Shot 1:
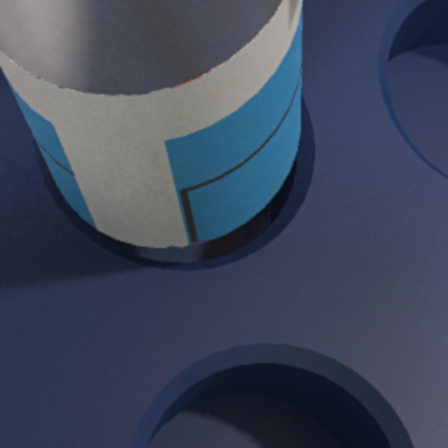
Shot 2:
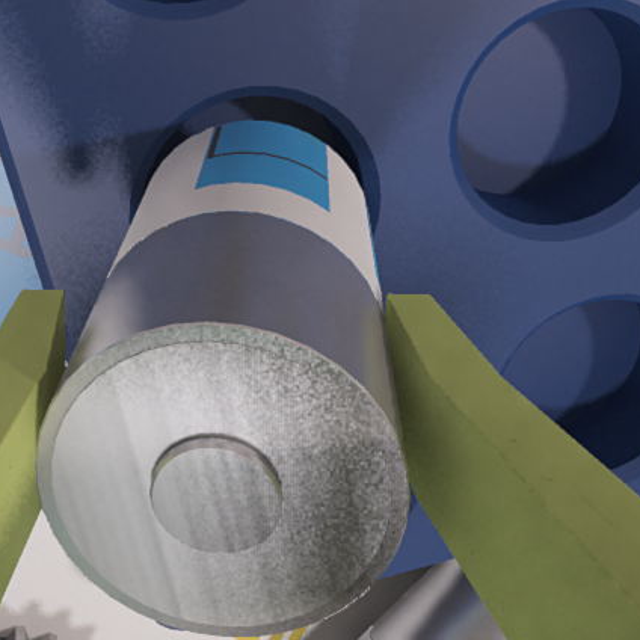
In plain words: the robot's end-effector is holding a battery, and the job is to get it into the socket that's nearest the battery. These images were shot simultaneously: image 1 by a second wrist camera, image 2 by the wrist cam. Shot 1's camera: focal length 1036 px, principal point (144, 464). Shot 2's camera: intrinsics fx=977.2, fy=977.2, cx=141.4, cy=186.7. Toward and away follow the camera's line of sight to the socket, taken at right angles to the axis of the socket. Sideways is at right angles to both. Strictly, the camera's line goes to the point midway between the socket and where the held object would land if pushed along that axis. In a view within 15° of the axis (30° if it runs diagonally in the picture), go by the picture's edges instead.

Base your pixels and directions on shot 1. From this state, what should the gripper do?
Swing the battery's tail end 14° to the right and 4° further from the camera, pivoting on its tip. Shift the battery 1 mm to the right and 2 mm further from the camera. Then push it straight in.
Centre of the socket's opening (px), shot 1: (176, 137)
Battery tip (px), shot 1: (172, 130)
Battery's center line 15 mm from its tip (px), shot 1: (157, 63)
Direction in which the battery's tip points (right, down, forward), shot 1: [0.14, 0.20, 0.97]
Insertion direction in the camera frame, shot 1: [-0.11, 0.22, 0.97]
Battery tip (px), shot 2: (253, 228)
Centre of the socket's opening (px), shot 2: (256, 210)
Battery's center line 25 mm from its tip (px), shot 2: (242, 306)
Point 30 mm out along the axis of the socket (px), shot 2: (306, 298)
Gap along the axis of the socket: 4 mm
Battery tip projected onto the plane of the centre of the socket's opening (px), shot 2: (247, 218)
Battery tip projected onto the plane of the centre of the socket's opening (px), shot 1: (167, 146)
